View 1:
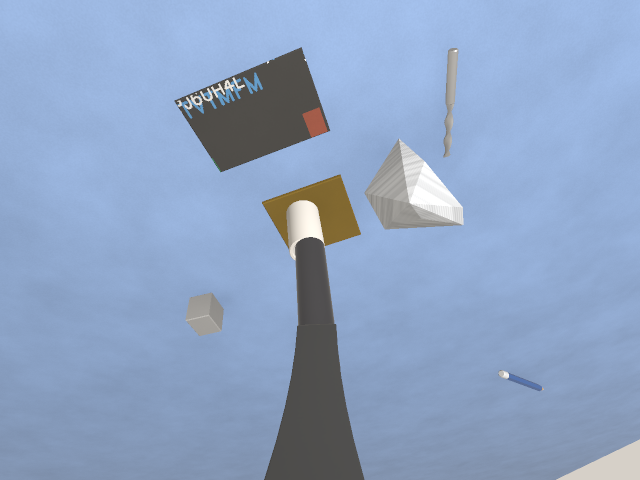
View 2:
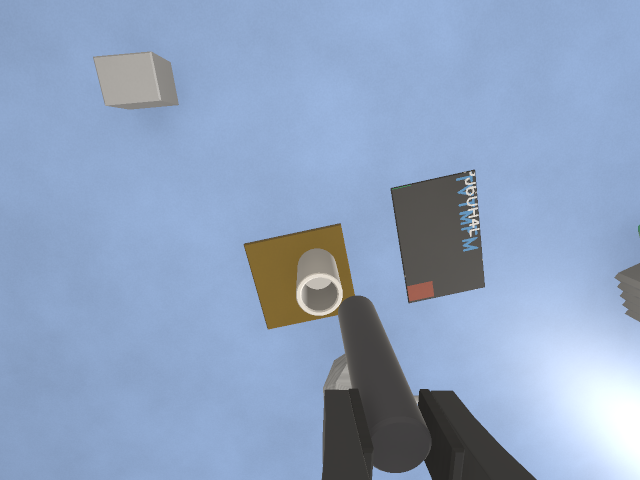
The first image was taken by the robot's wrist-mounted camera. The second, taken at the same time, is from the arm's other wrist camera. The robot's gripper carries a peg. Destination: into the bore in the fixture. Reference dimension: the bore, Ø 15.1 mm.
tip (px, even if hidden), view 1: (309, 246)
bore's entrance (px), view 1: (307, 251)
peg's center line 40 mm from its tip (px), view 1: (315, 315)
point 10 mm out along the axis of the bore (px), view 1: (309, 264)
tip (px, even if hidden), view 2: (356, 311)
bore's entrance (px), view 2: (319, 295)
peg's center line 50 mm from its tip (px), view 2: (384, 401)
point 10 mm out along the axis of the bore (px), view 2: (320, 306)
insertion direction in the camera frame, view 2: [-0.04, -0.28, 0.96]
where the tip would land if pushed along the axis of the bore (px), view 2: (352, 299)
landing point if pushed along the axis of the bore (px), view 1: (307, 231)
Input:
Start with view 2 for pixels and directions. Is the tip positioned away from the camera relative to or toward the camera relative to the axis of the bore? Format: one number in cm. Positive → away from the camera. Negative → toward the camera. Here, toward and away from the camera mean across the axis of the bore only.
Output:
0.5
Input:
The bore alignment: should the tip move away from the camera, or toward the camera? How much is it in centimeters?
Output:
toward, 0.5 cm
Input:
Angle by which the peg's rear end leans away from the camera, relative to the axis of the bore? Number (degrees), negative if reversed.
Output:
-2
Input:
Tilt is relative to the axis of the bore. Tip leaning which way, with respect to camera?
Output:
Away from the camera.
